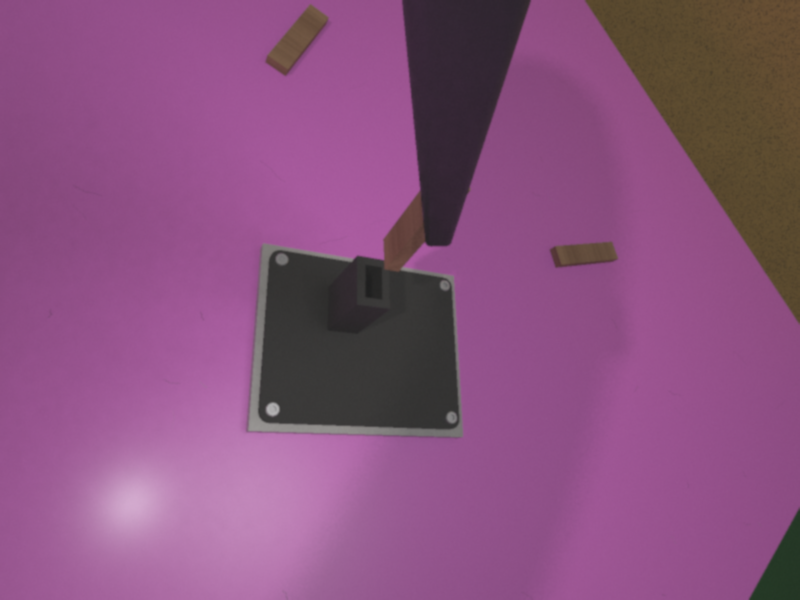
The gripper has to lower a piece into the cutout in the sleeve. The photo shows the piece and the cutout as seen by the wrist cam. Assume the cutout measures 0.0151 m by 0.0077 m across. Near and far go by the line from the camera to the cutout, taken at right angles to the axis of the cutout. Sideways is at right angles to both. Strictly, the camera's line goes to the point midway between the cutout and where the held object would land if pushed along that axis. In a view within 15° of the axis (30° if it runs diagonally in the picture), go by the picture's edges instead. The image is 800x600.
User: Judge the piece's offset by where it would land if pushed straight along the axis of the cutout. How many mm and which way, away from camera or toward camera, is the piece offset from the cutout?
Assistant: 3.1 mm toward the camera.

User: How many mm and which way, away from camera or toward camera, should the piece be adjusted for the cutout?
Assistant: 3.1 mm away from the camera.

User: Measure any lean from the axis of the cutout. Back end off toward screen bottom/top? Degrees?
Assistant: Toward screen top, 4°

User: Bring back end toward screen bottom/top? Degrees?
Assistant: Toward screen bottom, 4°

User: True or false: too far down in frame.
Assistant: False
